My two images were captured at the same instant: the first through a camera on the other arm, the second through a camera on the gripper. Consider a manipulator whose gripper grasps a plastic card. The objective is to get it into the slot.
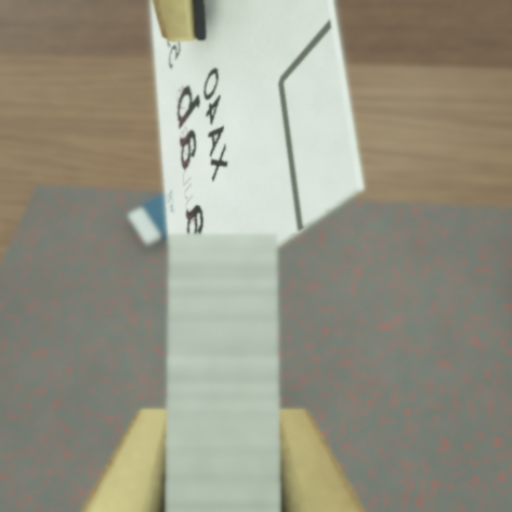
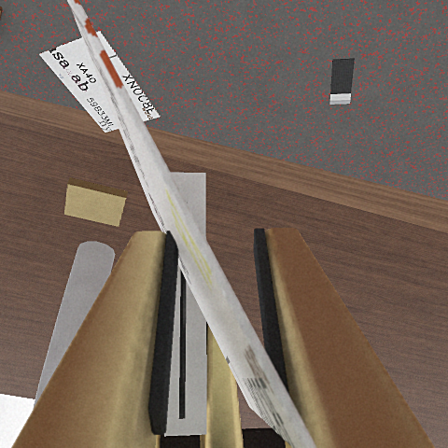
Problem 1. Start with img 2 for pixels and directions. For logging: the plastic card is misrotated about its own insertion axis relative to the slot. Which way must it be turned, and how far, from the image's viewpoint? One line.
clockwise 27 degrees

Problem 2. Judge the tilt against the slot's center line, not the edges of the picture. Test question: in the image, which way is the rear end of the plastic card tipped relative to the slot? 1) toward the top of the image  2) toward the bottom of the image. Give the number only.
1

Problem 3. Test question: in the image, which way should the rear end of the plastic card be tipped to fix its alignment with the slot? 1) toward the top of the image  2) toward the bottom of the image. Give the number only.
2

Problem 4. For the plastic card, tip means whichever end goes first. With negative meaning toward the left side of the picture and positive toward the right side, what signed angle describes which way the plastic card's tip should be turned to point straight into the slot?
-5°

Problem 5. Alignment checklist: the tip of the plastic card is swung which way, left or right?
right

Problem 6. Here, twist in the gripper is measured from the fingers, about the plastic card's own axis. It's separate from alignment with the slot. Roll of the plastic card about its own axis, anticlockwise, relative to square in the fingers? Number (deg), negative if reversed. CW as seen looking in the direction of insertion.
26
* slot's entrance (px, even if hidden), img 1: (217, 294)
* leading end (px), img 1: (243, 270)
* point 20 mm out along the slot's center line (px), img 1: (217, 166)
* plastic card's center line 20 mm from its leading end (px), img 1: (230, 151)
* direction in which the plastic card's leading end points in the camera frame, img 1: [0.09, 0.97, -0.23]
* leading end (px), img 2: (199, 302)
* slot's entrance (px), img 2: (183, 303)
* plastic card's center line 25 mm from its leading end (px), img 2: (194, 285)
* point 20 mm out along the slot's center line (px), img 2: (185, 299)
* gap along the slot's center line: 4 mm
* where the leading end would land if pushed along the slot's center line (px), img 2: (198, 302)
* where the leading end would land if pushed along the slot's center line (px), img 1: (243, 294)
